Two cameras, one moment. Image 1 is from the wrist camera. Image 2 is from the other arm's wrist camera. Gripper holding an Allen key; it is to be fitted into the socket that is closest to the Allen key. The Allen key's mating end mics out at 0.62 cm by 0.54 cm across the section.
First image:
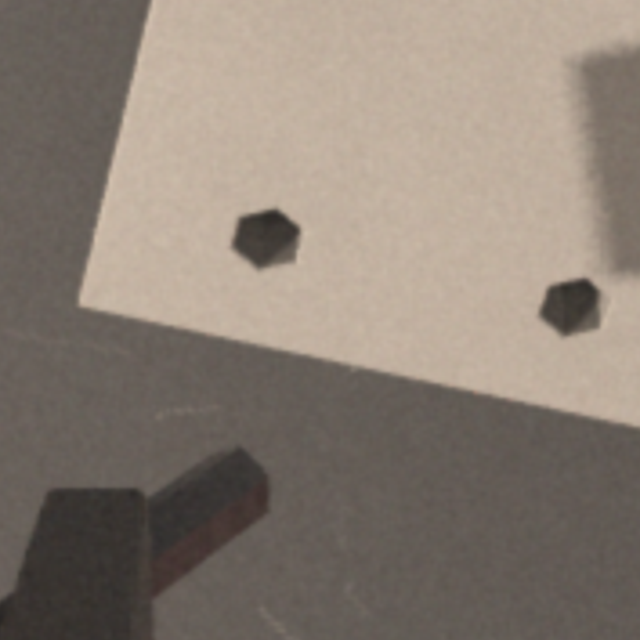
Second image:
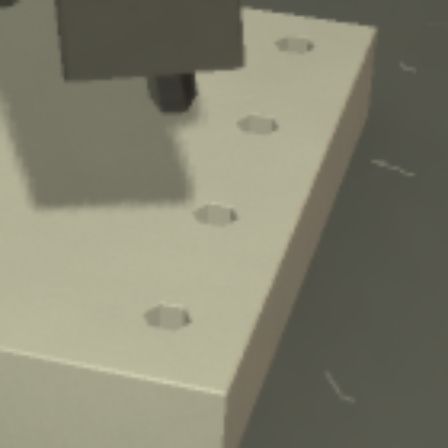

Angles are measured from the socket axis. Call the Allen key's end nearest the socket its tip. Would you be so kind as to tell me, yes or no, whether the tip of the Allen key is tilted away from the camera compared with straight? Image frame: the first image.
Yes

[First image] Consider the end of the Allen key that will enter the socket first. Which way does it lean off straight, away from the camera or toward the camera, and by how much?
Away from the camera, 4°

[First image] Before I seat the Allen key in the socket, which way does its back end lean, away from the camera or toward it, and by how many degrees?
Toward the camera, by 4 degrees.

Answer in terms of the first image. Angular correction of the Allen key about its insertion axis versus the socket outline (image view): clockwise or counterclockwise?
clockwise

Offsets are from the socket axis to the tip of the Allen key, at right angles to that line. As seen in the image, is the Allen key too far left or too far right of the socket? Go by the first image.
Too far right

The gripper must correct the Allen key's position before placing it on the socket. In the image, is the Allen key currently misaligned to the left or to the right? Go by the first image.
To the right

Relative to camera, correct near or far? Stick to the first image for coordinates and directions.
Far

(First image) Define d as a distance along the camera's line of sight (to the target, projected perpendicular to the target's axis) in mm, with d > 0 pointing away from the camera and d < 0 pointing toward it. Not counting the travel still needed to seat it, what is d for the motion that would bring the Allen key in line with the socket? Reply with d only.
1.1

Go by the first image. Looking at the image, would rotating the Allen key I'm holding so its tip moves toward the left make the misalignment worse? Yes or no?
No

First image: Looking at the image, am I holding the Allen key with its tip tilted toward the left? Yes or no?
No

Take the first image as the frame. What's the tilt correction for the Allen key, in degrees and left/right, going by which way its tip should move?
33° left
